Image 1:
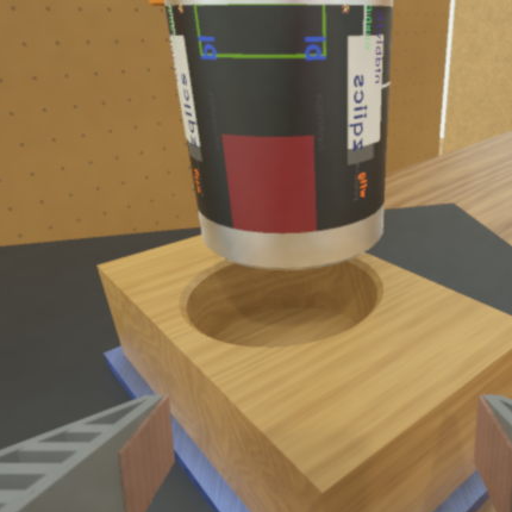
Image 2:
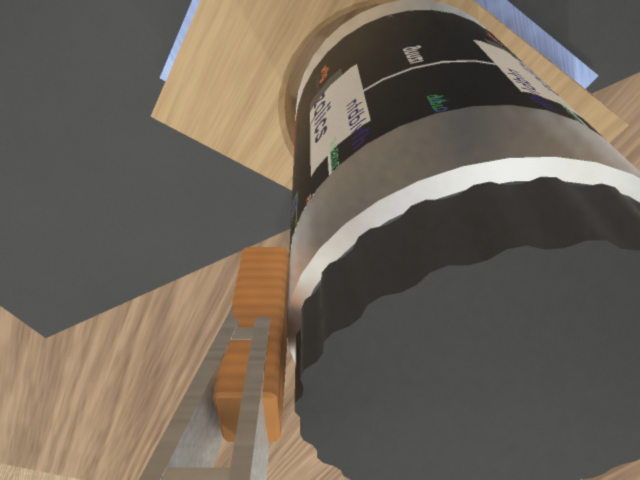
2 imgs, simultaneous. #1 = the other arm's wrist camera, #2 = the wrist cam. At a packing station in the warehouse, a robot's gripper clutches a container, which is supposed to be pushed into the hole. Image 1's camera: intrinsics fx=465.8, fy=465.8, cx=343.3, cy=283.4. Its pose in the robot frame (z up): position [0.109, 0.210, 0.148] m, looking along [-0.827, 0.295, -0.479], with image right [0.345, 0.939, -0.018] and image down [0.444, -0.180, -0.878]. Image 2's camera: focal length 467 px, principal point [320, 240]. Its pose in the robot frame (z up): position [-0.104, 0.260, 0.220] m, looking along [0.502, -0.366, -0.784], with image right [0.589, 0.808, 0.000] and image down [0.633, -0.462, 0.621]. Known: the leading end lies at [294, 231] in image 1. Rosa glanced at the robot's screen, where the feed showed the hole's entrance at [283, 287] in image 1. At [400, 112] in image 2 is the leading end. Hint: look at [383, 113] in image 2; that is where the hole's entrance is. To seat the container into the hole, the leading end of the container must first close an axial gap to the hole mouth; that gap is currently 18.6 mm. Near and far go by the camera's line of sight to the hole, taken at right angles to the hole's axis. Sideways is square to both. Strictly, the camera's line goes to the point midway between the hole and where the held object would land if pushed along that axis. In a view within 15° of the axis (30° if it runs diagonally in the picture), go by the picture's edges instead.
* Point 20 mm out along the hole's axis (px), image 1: [278, 236]
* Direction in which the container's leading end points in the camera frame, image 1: [0.00, 0.87, 0.49]
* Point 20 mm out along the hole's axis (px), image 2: [390, 139]
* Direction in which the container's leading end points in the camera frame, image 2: [-0.02, -0.63, 0.78]
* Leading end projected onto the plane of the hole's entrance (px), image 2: [392, 89]
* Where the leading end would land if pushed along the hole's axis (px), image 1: [297, 278]

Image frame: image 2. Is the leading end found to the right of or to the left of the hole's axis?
Right

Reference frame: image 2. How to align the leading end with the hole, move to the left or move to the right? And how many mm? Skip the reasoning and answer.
5.2 mm left

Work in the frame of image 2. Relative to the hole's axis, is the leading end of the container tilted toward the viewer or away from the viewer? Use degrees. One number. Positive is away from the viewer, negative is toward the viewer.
-1

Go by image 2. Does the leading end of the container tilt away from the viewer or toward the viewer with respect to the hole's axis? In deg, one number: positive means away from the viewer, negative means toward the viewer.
-1

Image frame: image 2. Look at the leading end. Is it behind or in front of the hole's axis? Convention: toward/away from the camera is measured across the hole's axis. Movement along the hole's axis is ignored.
In front

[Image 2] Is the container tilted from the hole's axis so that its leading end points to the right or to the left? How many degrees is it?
1° left

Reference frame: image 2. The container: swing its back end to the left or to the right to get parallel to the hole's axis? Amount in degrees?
1° left

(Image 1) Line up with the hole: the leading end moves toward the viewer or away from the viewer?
Toward

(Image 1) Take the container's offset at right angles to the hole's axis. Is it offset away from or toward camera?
Away

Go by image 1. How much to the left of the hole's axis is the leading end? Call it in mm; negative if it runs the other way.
-5.6

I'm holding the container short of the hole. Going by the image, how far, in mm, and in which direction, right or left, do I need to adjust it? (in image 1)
5.6 mm, left
